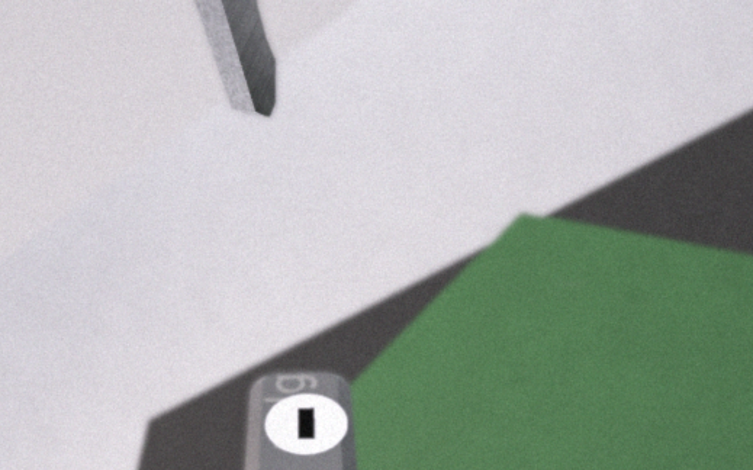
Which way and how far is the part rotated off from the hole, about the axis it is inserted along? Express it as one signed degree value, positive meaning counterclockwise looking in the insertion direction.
-20.7°
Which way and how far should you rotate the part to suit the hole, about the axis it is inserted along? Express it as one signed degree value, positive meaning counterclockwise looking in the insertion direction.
+20.7°
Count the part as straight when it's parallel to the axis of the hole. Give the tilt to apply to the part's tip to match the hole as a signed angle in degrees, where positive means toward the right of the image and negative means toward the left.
-9.5°
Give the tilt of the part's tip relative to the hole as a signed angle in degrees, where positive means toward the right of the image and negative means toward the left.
+9.5°
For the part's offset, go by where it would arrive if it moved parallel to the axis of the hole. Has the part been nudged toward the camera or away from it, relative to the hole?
Toward it
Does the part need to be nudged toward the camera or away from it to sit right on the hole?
Away from it
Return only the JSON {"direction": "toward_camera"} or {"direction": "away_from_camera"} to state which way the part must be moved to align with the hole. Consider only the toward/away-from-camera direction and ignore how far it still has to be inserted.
{"direction": "away_from_camera"}
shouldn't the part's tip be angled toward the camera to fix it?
yes
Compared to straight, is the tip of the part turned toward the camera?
No
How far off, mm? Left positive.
3 mm
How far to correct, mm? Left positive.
-3 mm
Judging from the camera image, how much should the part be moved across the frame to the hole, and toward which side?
3 mm toward the right
